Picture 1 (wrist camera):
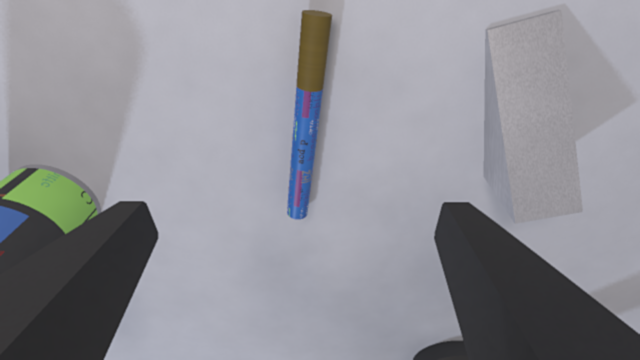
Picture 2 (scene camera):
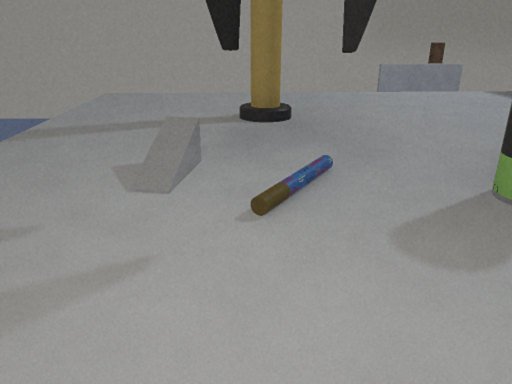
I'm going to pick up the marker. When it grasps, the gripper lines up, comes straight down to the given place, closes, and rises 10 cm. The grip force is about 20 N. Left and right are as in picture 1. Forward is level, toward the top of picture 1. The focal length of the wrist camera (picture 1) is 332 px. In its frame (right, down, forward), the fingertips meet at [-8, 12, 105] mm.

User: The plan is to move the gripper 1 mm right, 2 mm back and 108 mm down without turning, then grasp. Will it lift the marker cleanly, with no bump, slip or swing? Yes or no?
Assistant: No

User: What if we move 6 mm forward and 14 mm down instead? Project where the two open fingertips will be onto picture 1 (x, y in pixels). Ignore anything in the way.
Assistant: [164, 178] and [430, 178]

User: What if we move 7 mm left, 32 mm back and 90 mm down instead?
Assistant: [221, 155] and [373, 155]

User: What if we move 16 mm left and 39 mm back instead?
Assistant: [140, 293] and [373, 294]

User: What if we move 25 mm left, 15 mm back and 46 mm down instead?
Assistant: [150, 173] and [348, 174]
